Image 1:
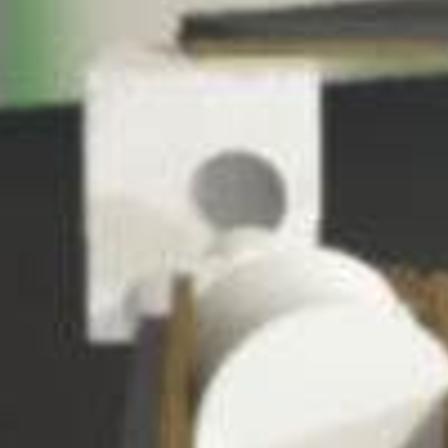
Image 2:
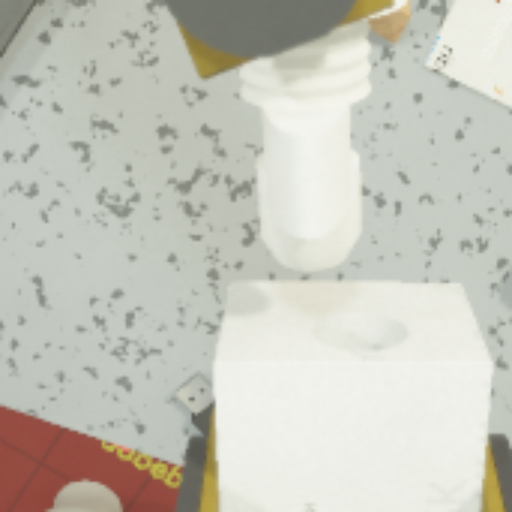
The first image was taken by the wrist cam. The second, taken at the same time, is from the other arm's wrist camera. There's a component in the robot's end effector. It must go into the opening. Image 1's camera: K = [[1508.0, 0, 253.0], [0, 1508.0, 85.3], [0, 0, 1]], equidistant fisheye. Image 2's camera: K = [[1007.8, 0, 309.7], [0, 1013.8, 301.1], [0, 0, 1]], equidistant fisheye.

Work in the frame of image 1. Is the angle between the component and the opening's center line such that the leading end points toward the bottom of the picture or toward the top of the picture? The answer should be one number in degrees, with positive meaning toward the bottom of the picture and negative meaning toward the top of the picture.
-2
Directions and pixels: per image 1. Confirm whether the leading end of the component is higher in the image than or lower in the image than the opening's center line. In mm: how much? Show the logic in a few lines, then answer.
Leading end at [241, 273], opening at [236, 200]
Gap along the axis ≈ 11.7 mm
Pushed straight in, it lands at [242, 250]
Its miss has a component of 50.5 px toward the bottom of the picture
Scale that way ≈ 7.45 px/mm
Offset = 50.5 / 7.45 = 6.8 mm
Final answer: lower, 6.8 mm
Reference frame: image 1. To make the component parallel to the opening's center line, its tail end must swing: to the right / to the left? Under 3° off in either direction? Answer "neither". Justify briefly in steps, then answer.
Leading end at [241, 273]
50 mm back along its center line: [326, 421]
If it were straight, that would be at [235, 408]
The difference has a component of 91.4 px to the right
At about 10.88 px/mm, that's 91.4 / 10.88 = 8.4 mm
Its tail end leans asin(8.4 / 50) = 10° that way, so its leading end points to the left
Final answer: left
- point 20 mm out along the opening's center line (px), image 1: [233, 234]
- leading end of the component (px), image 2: [311, 252]
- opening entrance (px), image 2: [360, 331]
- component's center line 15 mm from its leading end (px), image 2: [307, 147]
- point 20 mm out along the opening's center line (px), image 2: [363, 190]
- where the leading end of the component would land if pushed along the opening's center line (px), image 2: [311, 333]
